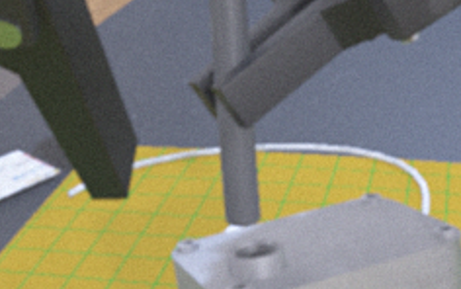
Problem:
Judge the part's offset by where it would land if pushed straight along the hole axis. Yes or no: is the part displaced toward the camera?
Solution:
No
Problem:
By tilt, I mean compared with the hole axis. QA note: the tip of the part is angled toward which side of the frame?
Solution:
Left
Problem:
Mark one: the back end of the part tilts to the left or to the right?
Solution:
right
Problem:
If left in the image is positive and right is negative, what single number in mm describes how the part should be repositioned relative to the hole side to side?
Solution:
-1.8 mm
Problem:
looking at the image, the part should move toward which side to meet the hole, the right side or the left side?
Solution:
the right side
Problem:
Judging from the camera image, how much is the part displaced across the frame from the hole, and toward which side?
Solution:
1.8 mm toward the left
